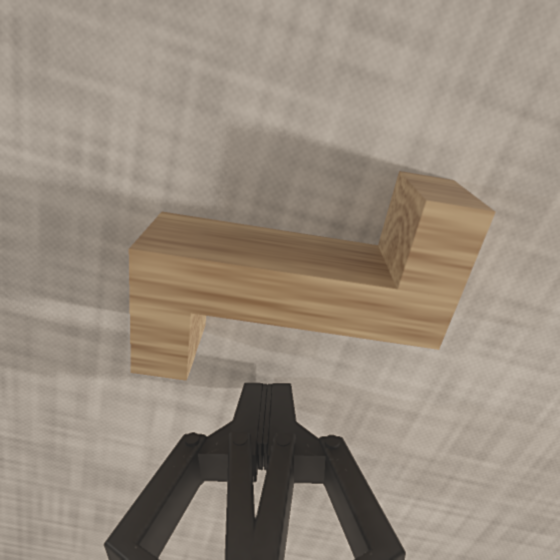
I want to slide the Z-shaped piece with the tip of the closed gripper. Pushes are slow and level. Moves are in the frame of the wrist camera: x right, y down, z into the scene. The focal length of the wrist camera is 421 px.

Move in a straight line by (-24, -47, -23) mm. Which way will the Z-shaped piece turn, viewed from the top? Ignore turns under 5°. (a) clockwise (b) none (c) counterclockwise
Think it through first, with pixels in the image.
The push goes from (268, 395) to (191, 272).
In the image, it goes mostly up.
The center of mass is at (292, 276). Projected to the push's height, it's at (292, 266).
The push's line passes left of the center of mass.
Pushing up, left of the center of mass, turns it clockwise.
Answer: a
